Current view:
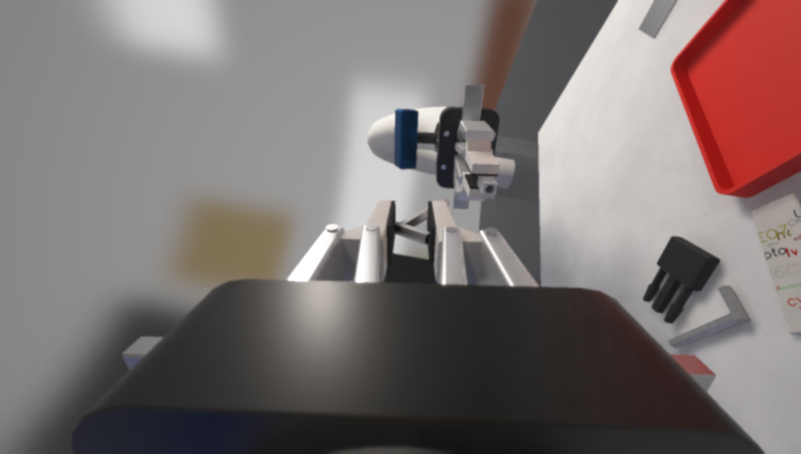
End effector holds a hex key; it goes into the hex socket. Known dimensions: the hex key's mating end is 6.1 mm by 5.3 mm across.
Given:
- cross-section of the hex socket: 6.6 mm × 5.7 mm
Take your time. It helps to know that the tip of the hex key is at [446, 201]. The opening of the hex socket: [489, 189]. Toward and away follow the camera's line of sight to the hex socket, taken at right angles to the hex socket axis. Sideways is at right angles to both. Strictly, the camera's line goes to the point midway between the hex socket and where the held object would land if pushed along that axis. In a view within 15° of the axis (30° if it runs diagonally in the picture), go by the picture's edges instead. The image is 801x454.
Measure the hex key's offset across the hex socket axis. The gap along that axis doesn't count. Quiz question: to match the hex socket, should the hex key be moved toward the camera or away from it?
Away from it
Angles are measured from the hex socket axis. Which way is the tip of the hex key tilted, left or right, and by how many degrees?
Right, 29.3 degrees
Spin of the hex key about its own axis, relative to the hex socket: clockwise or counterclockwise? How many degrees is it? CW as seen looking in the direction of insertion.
Can't tell exactly from this view: somewhere between 22.0° clockwise and 6.0° counterclockwise. I'd look again from closer, or from another side.
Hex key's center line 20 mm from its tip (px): [428, 211]
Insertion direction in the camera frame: [0.07, -0.44, 0.89]
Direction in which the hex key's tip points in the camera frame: [0.60, -0.36, 0.72]
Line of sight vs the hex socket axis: 22.6°
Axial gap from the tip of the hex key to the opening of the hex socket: 28.4 mm
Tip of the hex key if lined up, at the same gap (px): [499, 205]
